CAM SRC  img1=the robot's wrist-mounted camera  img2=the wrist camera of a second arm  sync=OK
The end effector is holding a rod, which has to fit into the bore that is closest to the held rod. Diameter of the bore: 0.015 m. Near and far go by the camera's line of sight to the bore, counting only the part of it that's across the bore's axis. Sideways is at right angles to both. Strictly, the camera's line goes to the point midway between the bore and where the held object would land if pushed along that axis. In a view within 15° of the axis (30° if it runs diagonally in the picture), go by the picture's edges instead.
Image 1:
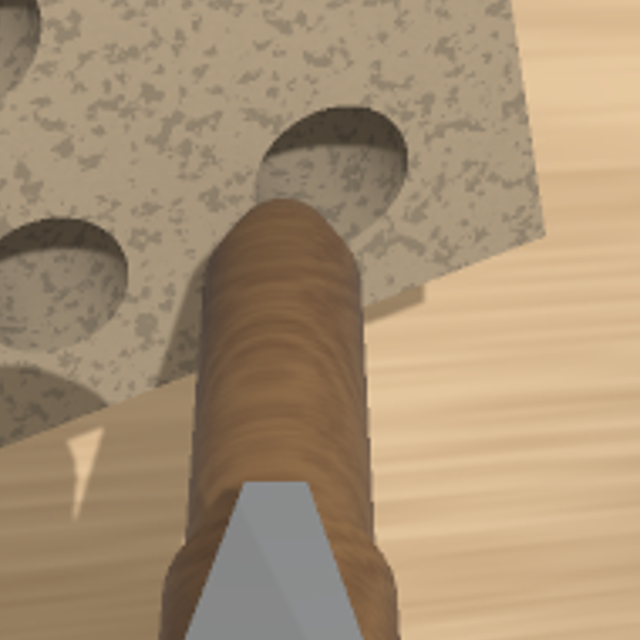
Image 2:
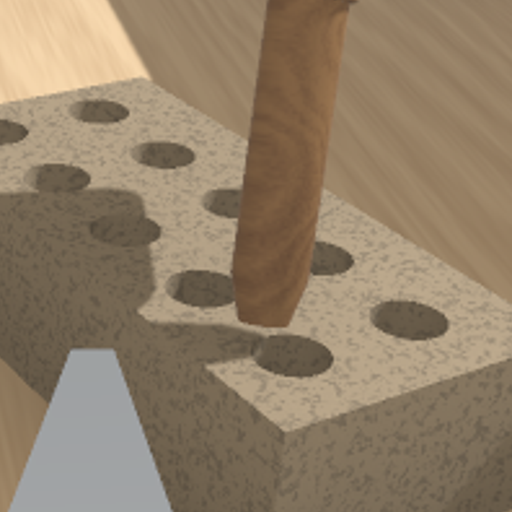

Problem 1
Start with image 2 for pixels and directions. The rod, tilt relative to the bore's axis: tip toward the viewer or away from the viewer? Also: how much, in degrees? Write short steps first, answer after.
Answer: If it were straight, the rod would be seen about 61° from end-on
It's seen about 81° from end-on
Its back end leans 81 - 61 = 20° away from the viewer, so its tip points toward the viewer
Answer: 20 deg toward
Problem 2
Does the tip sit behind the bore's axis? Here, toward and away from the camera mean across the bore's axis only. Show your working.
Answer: Image 2: tip at (262, 322), bore at (291, 355)
Image 1: tip at (282, 244), bore at (331, 177)
Let g be the gap along the axis, d the offset away from image 2's camera, and s the offset to the right in image 2
s ≈ -5.9 mm
In image 2 it looks 5.1 mm out along the axis: 0.86 g + 0.51 d + 0.01 s = 5.1
In image 1 it looks 2.9 mm out along the axis: 0.63 g - 0.63 d - 0.45 s = 2.9
Solving: g = 3.9 mm, d = 3.5 mm
Answer: yes
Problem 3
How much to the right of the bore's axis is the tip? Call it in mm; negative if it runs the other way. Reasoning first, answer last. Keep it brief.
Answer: Tip at (262, 322), bore at (291, 355)
Gap along the axis ≈ 3.9 mm
Pushed straight in, it lands at (260, 341)
Its miss has a component of 32.7 px to the left
Scale that way ≈ 5.57 px/mm
Offset = 32.7 / 5.57 = 5.9 mm
Answer: -5.9
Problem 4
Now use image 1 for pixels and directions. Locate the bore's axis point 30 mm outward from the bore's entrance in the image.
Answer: (447, 379)
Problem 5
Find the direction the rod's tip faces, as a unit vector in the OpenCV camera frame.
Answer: [0.02, -0.61, 0.79]
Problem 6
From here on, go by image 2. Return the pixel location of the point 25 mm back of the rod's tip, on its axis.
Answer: (282, 181)
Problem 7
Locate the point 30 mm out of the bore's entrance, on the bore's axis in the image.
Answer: (314, 200)
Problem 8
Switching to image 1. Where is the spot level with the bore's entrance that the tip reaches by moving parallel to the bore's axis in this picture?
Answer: (269, 220)
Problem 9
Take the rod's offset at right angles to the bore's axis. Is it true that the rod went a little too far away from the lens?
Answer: Yes
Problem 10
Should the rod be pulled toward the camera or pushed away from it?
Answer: pulled
